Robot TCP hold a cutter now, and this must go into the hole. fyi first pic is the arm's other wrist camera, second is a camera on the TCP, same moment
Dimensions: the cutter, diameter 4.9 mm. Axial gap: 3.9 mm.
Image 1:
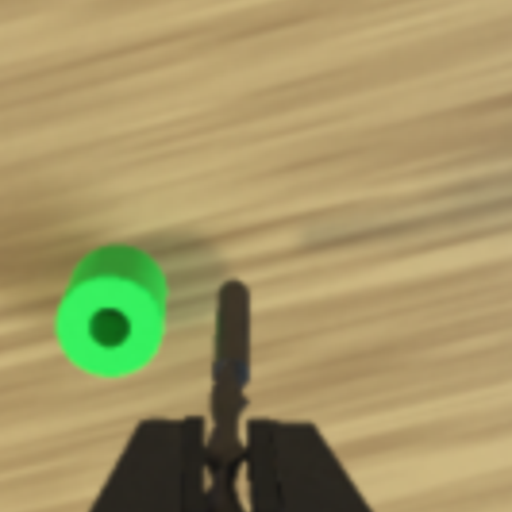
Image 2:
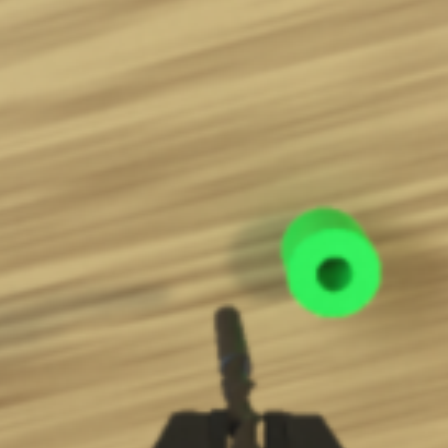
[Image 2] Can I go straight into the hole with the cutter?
No. Swing the cutter's back end 3 degrees left and 3 degrees to the far side, pivoting on its leading end. Shift the cutter 20.5 mm right and 3.0 mm to the near side. Then push it straight in.
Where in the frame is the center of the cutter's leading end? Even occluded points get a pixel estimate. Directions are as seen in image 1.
[233, 293]
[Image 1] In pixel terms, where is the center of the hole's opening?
[109, 327]
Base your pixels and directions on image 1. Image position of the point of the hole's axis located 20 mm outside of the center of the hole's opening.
[97, 377]
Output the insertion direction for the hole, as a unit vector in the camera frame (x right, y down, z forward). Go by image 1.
[0.00, -0.25, 0.97]
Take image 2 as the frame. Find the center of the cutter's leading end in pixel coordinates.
[227, 317]
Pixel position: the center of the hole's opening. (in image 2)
[334, 274]
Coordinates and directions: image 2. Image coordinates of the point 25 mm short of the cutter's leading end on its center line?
[234, 361]
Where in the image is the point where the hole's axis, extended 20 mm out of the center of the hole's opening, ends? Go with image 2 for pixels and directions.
[349, 309]
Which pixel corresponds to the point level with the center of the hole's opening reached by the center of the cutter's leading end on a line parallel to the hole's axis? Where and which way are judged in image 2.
[227, 310]
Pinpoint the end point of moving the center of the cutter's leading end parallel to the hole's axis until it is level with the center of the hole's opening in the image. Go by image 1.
[233, 285]
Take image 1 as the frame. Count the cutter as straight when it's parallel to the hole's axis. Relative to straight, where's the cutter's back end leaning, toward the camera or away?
It's leaning away from the camera.
